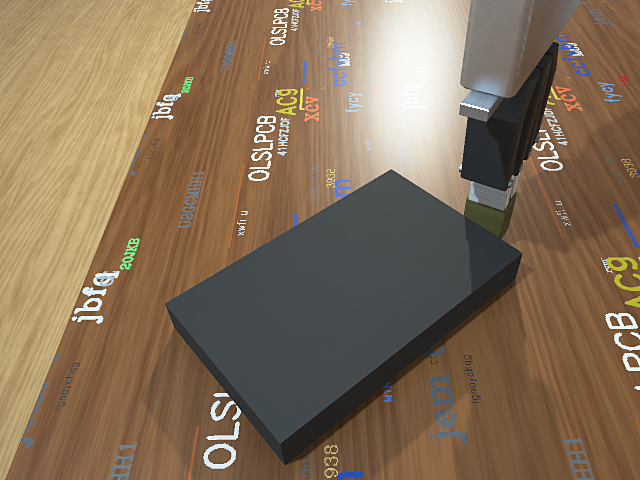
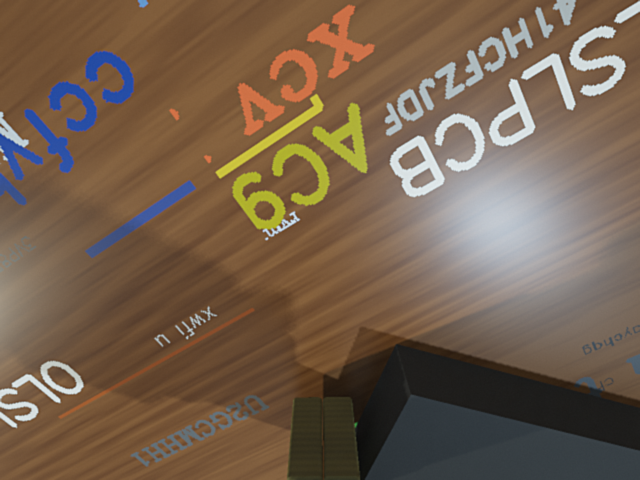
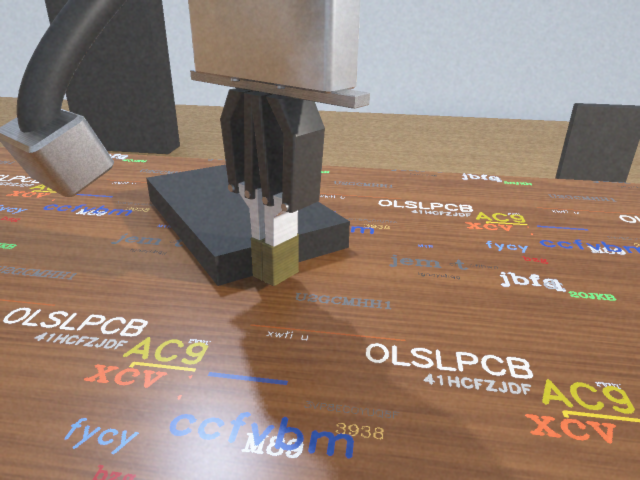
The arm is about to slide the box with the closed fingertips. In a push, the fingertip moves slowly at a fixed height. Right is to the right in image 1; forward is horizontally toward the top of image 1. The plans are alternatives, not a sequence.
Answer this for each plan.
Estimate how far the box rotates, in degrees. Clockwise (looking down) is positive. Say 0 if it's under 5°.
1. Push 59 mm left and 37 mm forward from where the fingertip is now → -12
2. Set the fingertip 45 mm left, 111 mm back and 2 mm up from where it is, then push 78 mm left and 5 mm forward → 24
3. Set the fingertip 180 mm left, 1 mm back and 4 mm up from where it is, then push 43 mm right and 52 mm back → -16
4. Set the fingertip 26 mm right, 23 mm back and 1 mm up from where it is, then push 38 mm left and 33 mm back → 12
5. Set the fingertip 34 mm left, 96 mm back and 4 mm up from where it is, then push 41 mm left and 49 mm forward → -19
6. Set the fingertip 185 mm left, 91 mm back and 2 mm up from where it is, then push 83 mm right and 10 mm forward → -18
